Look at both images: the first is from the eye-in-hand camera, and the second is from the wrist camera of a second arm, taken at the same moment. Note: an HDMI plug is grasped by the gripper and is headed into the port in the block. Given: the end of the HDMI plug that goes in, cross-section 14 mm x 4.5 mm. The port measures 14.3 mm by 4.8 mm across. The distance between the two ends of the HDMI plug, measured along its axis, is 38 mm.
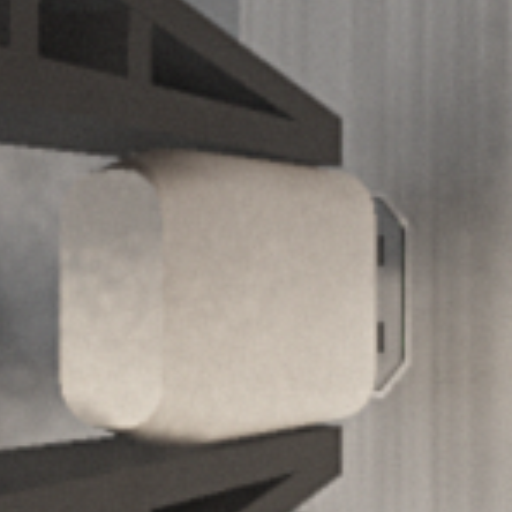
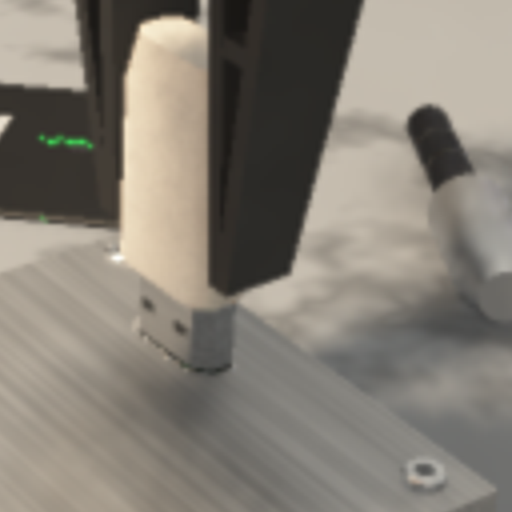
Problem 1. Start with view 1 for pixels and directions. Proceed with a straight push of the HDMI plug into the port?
Yes. It's lined up and straight, so guide it straight in.
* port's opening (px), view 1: [374, 294]
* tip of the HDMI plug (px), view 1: [374, 293]
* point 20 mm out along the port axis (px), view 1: [254, 294]
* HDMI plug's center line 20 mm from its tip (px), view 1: [254, 296]
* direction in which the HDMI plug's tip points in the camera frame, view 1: [0.28, -0.01, 0.96]
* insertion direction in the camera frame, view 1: [0.28, 0.00, 0.96]
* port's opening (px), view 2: [179, 344]
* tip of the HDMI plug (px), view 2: [178, 343]
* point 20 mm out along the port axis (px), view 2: [187, 191]
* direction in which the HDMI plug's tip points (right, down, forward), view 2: [-0.03, 0.87, 0.49]
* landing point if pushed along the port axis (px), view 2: [178, 344]
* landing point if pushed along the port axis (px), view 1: [375, 293]
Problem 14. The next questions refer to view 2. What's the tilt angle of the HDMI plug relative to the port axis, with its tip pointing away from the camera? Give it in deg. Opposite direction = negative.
0
